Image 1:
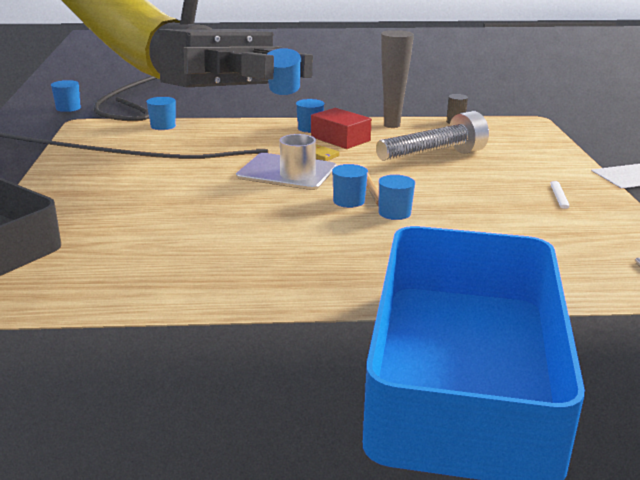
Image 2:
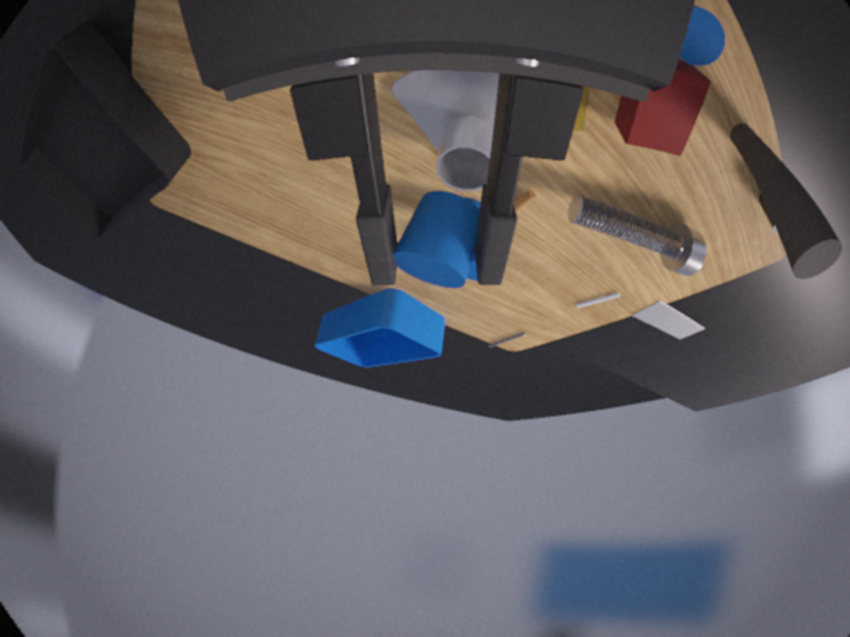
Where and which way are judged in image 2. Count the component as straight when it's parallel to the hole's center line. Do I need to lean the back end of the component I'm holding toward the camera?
Yes.
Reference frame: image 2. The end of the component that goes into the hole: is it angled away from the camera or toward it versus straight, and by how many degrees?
Toward the camera, 13°
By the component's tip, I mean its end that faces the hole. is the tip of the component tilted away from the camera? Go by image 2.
no
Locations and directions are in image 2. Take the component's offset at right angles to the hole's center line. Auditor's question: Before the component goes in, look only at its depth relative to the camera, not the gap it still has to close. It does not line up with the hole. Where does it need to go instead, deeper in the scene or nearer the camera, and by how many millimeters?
Deeper in the scene, 13.2 mm
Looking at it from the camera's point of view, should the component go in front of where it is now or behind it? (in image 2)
behind
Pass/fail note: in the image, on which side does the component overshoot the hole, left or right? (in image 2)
Left
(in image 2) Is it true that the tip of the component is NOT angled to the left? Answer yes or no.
yes
